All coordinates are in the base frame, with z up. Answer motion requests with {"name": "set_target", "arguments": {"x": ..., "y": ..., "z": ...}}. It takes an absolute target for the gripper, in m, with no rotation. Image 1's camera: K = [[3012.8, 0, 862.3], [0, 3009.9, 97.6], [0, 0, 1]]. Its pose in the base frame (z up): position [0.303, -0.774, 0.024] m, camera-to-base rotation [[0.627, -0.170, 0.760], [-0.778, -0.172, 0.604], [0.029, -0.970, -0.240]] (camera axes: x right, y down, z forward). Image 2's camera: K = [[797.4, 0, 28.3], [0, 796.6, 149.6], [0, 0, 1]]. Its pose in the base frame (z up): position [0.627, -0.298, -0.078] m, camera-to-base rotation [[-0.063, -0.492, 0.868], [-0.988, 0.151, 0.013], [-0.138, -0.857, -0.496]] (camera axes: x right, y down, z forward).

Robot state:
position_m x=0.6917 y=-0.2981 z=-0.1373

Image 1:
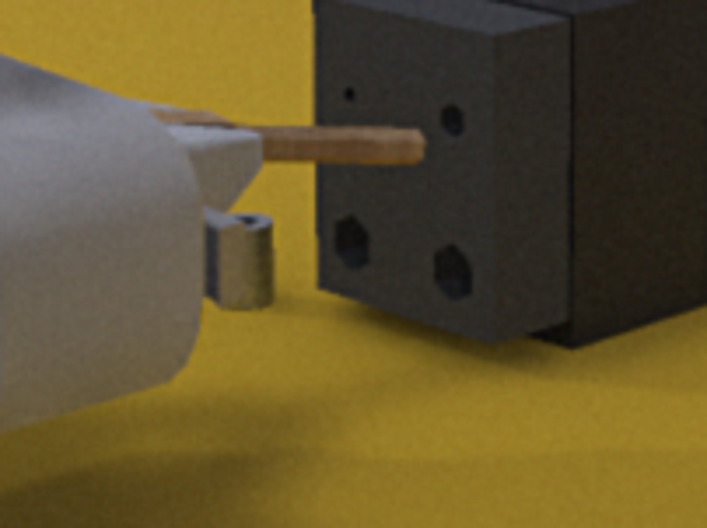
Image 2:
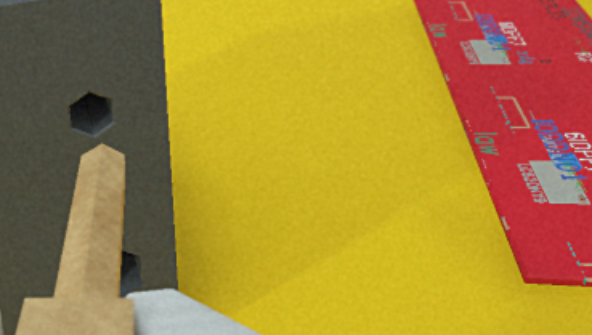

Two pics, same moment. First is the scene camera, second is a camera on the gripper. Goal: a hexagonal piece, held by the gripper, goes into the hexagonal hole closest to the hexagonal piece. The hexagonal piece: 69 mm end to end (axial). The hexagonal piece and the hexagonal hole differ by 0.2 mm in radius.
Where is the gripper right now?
x=0.6917 y=-0.2981 z=-0.1373
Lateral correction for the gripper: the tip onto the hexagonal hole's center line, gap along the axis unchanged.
{"name": "set_target", "arguments": {"x": 0.6917, "y": -0.2980, "z": -0.1335}}
